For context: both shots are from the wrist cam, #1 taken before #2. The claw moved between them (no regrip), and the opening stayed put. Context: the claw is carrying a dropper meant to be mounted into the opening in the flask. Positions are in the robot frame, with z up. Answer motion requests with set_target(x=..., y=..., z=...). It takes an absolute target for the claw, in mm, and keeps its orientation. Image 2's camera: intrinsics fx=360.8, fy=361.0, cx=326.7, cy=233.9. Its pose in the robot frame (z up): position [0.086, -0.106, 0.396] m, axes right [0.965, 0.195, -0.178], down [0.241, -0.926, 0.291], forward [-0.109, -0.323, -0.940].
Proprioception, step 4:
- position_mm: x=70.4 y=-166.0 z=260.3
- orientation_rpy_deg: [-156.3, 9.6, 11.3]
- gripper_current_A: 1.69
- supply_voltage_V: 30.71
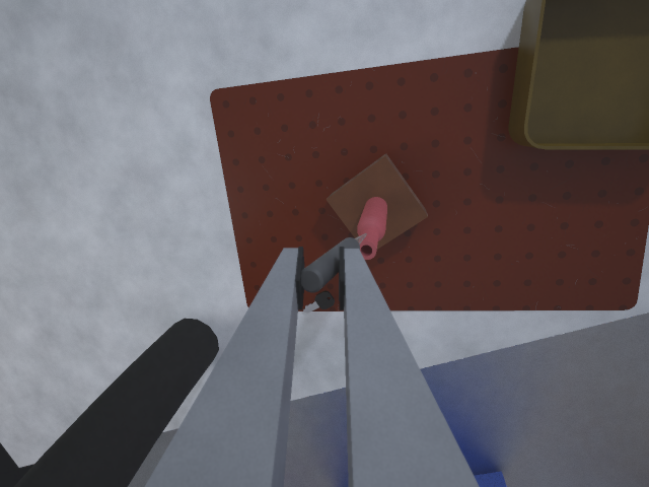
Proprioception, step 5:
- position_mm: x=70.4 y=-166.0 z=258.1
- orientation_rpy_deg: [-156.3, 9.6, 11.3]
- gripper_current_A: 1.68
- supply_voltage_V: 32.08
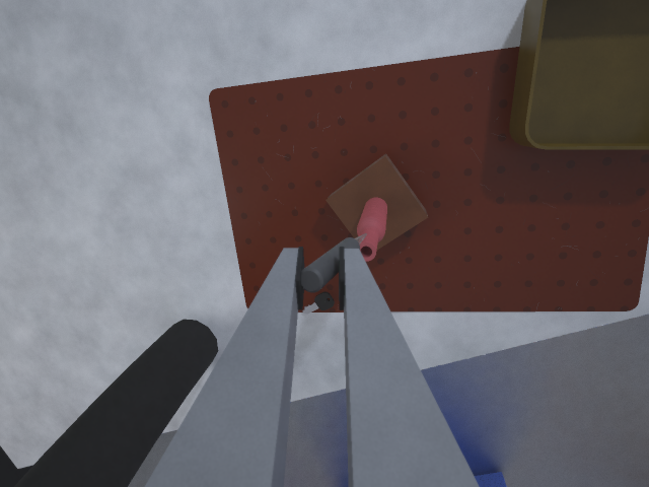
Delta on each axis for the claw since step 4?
x=0.0 y=0.0 z=-2.2

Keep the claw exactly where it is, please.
set_target(x=70.4, y=-166.0, z=258.1)
